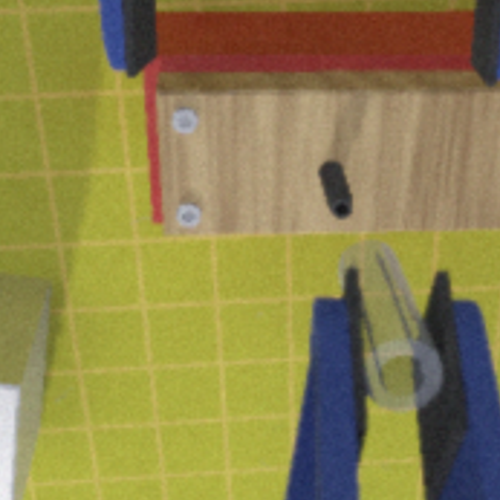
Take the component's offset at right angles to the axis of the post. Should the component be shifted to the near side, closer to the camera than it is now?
No
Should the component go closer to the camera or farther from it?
Farther
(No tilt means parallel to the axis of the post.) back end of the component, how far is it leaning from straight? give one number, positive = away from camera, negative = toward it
-9°
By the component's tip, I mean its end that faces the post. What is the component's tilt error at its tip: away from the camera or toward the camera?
The tip is off by 9° away from the camera.
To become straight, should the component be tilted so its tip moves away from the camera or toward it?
It should be tilted so its tip moves toward the camera.
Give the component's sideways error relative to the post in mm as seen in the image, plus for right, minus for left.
+1.3 mm
